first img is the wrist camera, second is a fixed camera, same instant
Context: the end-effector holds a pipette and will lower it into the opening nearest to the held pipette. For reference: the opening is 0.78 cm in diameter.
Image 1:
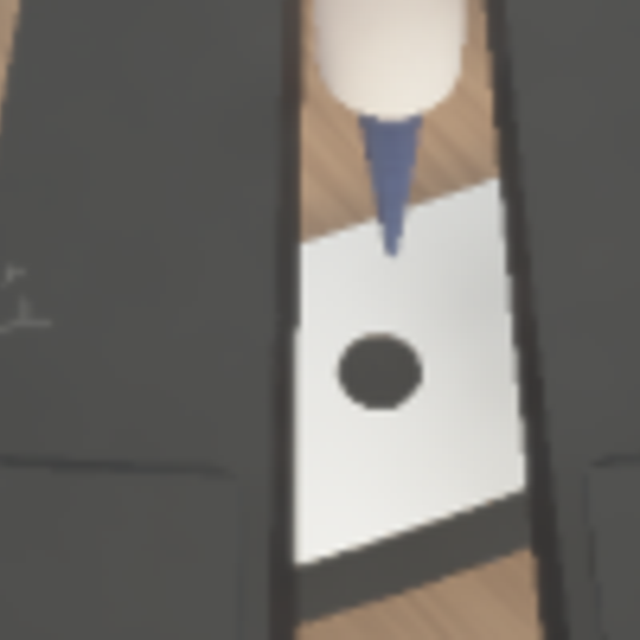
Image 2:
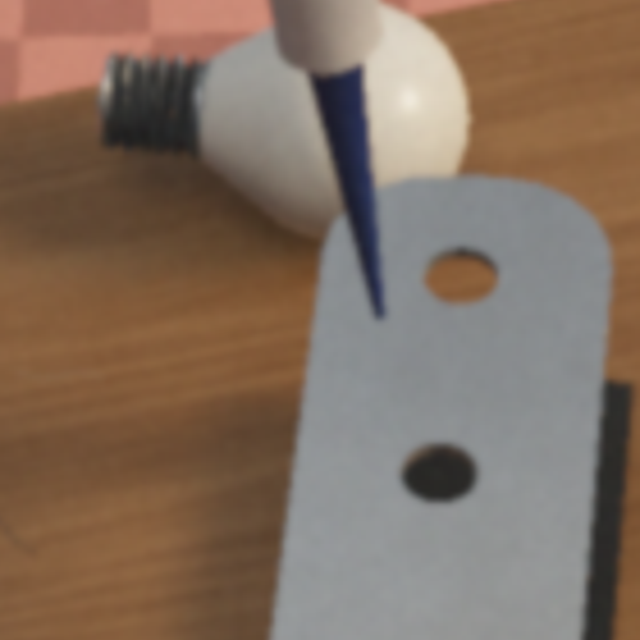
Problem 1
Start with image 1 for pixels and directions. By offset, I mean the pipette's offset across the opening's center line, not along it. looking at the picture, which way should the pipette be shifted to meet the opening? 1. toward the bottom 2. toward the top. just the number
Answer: 1
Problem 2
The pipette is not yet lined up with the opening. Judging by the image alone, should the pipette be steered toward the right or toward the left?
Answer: Toward the left
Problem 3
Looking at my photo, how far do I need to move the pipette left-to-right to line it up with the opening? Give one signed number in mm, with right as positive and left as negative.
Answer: -1.2 mm
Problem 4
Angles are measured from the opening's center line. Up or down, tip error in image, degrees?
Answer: Down 9°
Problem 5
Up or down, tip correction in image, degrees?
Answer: Up 9°
